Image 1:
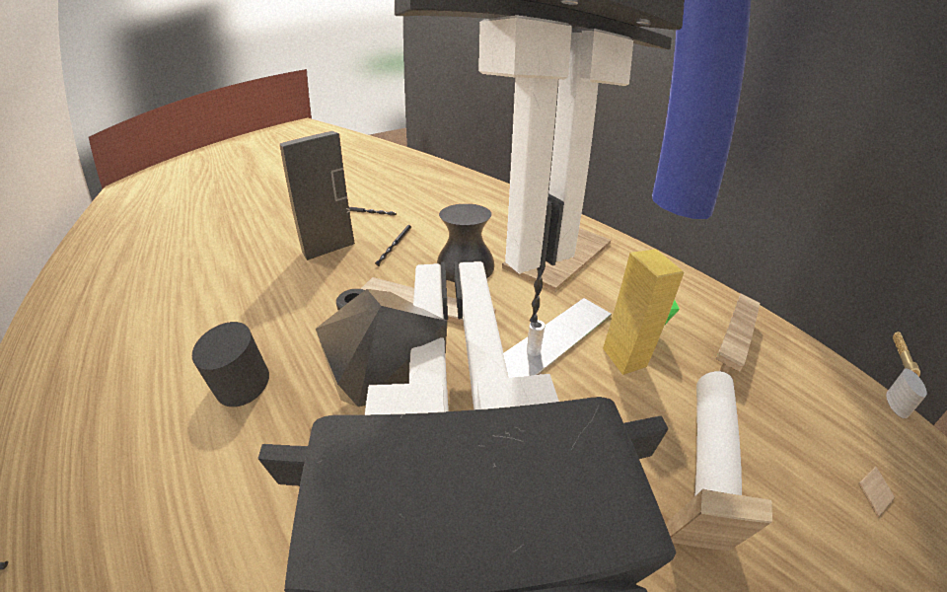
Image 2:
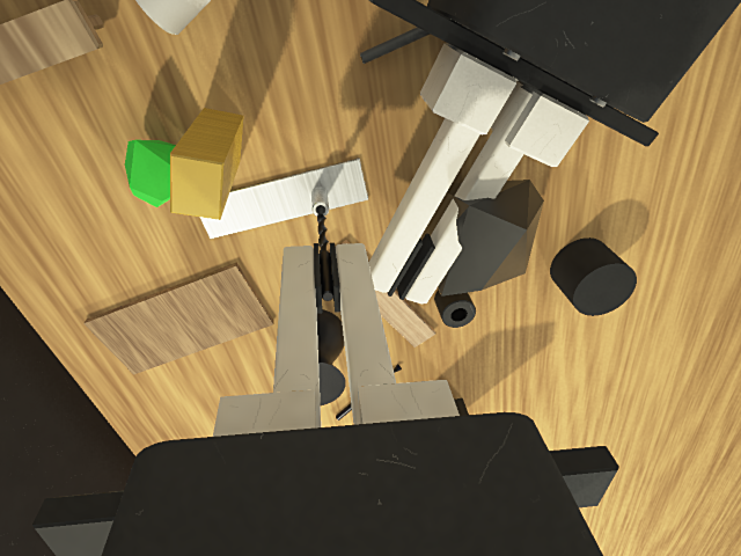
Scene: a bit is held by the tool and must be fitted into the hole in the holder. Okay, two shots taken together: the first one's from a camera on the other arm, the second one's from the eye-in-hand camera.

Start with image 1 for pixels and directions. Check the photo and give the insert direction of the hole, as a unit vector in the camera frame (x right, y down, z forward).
[-0.02, 0.81, 0.59]
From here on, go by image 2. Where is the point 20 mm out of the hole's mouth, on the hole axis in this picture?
[322, 230]
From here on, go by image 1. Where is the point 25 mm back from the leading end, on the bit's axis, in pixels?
[538, 279]
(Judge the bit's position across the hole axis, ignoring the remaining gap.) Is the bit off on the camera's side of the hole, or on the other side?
the other side
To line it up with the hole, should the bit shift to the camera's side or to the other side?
the camera's side
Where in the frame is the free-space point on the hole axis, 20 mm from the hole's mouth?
[542, 291]
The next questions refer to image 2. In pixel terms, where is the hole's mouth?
[320, 209]
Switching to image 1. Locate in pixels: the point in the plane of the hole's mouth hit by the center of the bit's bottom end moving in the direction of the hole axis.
[533, 321]
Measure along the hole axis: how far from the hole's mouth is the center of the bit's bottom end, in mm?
0.1 mm
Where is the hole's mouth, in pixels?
[537, 324]
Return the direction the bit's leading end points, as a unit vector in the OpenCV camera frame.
[-0.02, 0.81, 0.59]
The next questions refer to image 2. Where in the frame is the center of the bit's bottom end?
[321, 216]
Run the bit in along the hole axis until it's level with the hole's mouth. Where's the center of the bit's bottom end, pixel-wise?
[321, 216]
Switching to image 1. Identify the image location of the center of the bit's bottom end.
[533, 321]
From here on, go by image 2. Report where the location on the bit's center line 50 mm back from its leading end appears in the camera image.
[326, 276]
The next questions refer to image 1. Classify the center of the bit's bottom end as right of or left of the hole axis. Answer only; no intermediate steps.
Left
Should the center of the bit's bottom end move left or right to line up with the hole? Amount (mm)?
Right, 2.3 mm
